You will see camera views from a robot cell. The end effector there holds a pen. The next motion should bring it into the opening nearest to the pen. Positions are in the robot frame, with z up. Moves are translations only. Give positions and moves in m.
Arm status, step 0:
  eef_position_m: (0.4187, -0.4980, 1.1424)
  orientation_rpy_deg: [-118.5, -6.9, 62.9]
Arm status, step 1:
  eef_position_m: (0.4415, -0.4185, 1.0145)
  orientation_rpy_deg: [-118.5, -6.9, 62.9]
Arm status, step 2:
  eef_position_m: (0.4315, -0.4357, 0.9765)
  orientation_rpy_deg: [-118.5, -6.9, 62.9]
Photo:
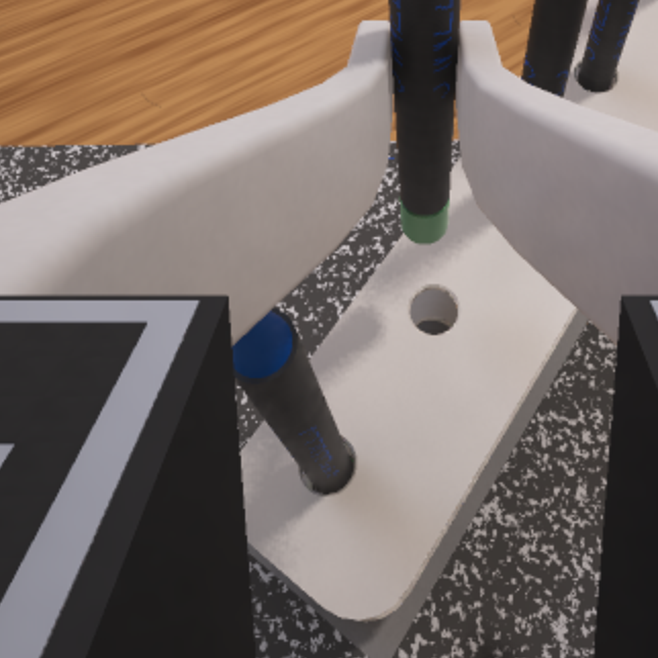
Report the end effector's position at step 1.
(0.4415, -0.4185, 1.0145)
